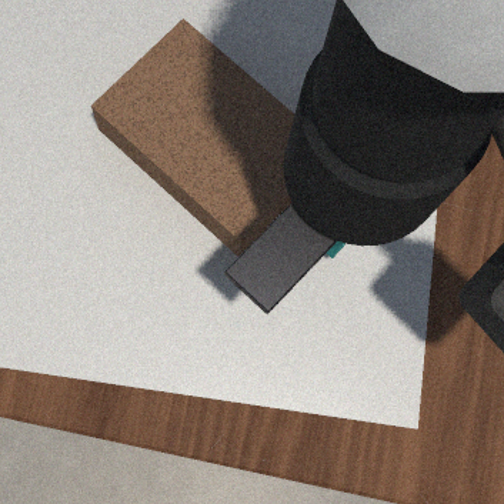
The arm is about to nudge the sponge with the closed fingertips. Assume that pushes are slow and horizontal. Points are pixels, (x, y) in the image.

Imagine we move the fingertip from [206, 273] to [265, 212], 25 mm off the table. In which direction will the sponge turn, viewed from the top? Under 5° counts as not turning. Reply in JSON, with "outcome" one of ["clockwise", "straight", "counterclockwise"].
{"outcome": "counterclockwise"}
